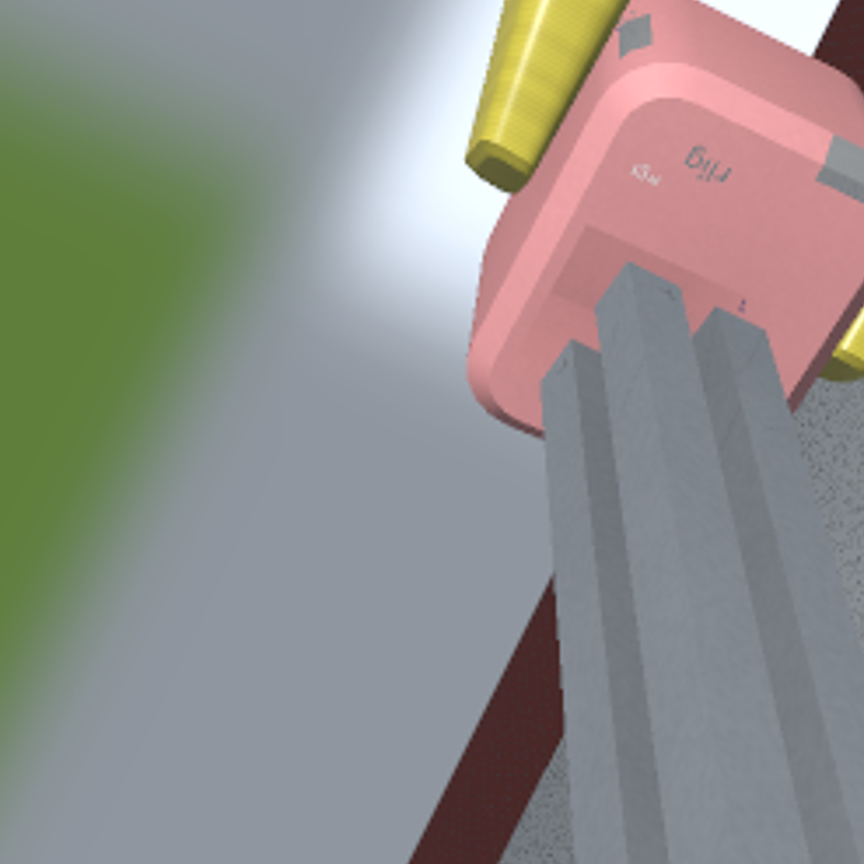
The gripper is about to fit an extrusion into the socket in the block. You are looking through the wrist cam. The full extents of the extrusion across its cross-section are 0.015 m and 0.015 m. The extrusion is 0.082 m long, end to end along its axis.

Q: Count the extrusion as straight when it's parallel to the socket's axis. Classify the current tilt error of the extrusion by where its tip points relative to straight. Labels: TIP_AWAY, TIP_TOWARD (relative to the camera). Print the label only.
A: TIP_TOWARD
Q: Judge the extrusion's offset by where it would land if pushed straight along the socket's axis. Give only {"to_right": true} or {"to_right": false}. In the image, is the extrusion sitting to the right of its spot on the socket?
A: {"to_right": true}
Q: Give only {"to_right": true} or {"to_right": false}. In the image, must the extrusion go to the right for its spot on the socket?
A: {"to_right": false}
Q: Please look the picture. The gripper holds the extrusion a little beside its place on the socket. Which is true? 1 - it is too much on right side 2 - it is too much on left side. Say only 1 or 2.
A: 1
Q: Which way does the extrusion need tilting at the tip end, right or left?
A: Right
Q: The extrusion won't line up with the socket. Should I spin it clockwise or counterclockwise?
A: Spin it 6° counterclockwise.
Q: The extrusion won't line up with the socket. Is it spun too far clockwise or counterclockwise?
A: It's spun 6° too far clockwise.
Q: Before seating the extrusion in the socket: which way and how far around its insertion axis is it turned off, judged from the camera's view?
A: clockwise 6°
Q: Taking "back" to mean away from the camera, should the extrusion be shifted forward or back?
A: forward
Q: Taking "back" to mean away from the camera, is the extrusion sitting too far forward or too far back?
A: too far back
